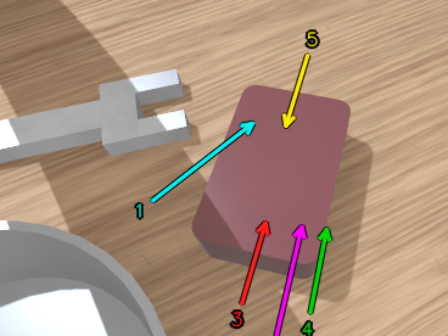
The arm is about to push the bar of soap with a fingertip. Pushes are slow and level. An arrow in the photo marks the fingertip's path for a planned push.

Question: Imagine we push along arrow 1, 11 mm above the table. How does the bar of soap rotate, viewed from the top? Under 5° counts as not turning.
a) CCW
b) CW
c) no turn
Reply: b

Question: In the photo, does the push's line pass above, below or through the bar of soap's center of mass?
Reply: Above it

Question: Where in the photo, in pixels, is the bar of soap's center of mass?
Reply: (278, 176)

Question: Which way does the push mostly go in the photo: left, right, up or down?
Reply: right

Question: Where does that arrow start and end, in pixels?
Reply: From (152, 200) to (252, 123)
